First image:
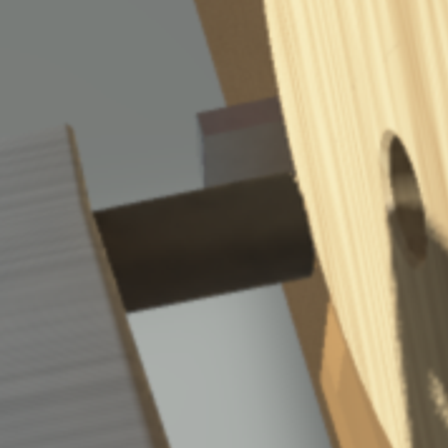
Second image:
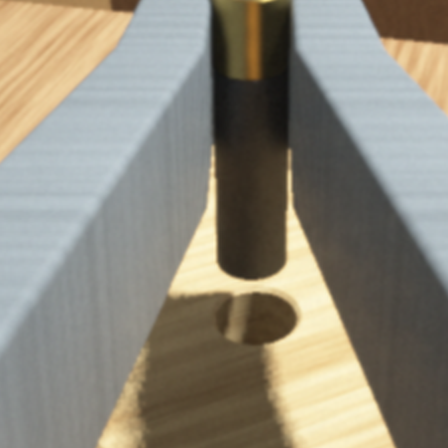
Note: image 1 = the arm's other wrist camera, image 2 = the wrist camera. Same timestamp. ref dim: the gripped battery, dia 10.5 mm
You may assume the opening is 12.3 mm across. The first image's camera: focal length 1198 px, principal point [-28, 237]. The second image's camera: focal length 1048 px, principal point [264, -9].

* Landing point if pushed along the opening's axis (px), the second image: [251, 311]
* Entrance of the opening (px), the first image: [402, 199]
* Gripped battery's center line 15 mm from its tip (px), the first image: [146, 254]
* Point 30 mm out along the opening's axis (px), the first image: [87, 263]
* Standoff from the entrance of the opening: 9.3 mm
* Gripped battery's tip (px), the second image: [251, 260]
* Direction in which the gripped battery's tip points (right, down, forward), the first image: [0.97, -0.20, -0.10]
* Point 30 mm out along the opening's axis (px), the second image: [256, 140]
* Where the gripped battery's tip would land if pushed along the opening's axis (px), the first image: [400, 203]
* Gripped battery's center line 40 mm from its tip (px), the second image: [250, 11]
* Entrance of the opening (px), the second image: [256, 314]
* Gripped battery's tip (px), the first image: [301, 223]
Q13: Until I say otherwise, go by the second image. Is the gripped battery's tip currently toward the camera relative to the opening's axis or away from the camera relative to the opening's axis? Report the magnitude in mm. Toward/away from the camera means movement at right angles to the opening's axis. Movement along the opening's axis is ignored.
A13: Away, 0.5 mm
